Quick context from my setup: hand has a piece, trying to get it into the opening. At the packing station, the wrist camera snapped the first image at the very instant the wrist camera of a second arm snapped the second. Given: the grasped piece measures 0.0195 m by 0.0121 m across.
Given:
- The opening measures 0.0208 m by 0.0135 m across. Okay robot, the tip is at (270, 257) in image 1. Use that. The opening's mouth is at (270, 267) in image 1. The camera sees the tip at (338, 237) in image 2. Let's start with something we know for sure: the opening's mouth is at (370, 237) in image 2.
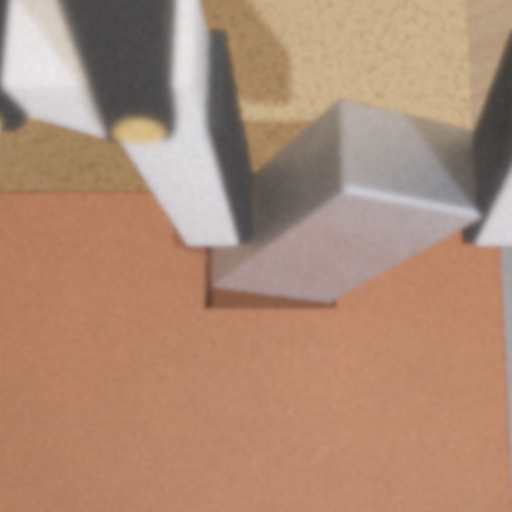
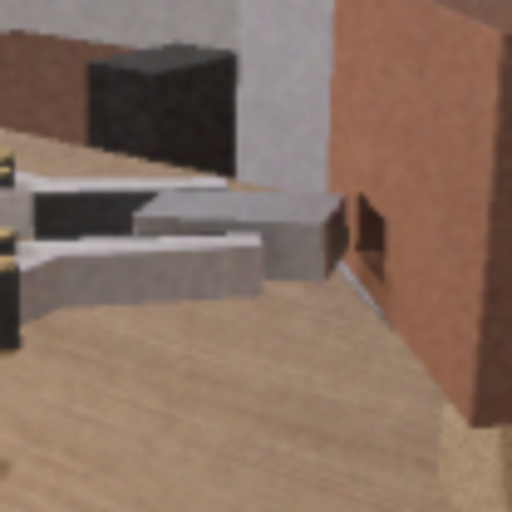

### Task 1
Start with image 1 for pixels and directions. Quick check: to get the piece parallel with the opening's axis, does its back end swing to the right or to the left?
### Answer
Left

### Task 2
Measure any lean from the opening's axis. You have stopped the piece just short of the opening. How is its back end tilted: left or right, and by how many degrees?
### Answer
Right, 28°

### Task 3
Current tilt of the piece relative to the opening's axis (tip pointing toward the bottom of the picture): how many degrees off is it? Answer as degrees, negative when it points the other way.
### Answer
5

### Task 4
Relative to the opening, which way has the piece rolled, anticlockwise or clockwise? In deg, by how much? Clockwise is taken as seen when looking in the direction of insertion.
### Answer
0 degrees

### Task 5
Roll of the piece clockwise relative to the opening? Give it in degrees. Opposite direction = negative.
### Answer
0

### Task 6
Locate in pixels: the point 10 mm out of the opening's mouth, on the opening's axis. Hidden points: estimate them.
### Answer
(267, 251)

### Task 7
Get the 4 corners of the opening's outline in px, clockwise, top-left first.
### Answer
(206, 226), (336, 226), (336, 309), (203, 309)

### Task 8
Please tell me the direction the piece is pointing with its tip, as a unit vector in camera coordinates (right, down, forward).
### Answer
[-0.47, 0.33, 0.82]

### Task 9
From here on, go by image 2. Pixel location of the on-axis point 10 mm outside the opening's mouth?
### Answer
(322, 239)

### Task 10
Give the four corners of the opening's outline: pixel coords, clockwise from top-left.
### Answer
(358, 190), (387, 221), (383, 286), (355, 251)

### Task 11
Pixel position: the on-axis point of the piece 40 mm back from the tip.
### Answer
(152, 229)

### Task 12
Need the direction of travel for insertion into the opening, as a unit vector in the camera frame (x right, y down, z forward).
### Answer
[0.98, -0.01, 0.18]

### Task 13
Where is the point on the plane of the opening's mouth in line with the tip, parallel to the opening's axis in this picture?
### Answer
(370, 235)

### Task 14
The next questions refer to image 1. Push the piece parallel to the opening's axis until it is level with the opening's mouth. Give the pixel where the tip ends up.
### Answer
(272, 268)
